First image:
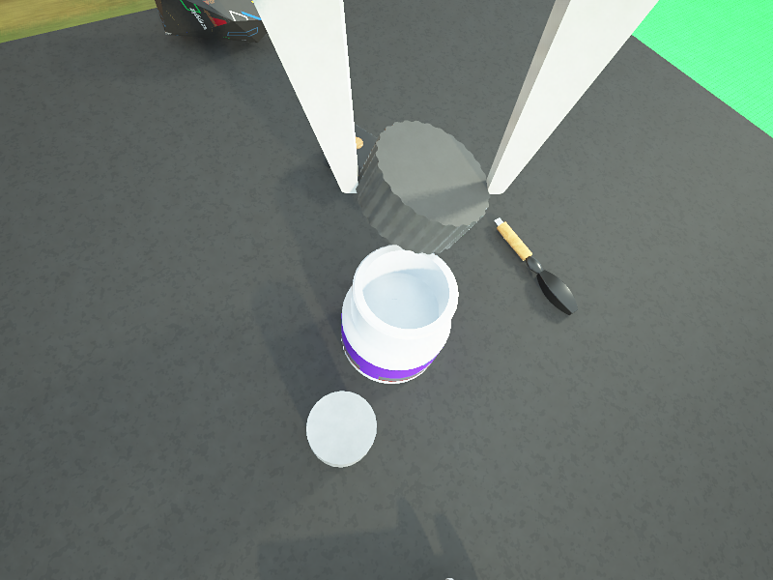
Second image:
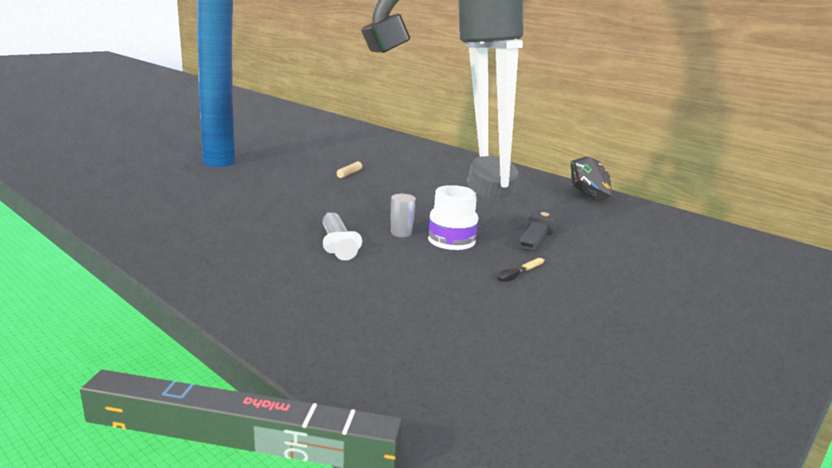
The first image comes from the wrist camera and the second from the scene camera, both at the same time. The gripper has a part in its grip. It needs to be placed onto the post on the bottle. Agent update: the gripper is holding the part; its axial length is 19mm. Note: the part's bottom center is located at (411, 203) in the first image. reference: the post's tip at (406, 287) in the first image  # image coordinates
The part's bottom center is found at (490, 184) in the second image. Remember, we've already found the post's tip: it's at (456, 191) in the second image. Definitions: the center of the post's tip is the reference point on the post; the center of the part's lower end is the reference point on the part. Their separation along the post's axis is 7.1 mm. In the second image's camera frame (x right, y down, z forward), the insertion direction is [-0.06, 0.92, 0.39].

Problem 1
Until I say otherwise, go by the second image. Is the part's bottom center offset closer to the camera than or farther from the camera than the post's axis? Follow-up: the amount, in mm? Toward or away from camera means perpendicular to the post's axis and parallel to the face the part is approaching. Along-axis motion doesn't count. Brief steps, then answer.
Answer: The second image: bottom at (490, 184), post at (456, 191)
The first image: bottom at (411, 203), post at (406, 287)
Let g be the gap along the axis, d the offset away from the second image's camera, and s the offset to the right in the second image
s ≈ 31.9 mm
In the second image it looks 9.6 mm out along the axis: 0.95 g + 0.32 d - 0.01 s = 9.6
In the first image it looks -8.8 mm across the axis (right is positive): -1.0 d + 0.04 s = -8.8
Solving: g = 7.0 mm, d = 10.1 mm
Answer: Farther, 10.1 mm

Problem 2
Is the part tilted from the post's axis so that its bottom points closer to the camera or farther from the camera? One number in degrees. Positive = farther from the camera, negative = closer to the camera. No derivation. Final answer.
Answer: 17

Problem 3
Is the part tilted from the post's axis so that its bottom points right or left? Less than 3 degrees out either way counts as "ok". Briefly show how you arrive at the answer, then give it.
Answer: Bottom at (490, 184)
10 mm back along its center line: (492, 176)
If it were straight, that would be at (491, 175)
The difference has a component of 1.2 px right
At about 1.05 px/mm, that's 1.2 / 1.05 = 1.1 mm
Its tail end leans asin(1.1 / 10) = 6° that way, so its bottom points left
Answer: Left
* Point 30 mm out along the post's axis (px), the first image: (421, 242)
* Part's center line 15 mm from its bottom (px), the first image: (430, 177)
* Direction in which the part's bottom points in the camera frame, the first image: [-0.41, 0.42, 0.81]
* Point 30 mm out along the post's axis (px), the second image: (459, 161)
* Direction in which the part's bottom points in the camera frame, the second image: [-0.13, 0.75, 0.65]
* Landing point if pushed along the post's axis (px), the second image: (489, 191)
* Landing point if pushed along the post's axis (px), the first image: (408, 214)
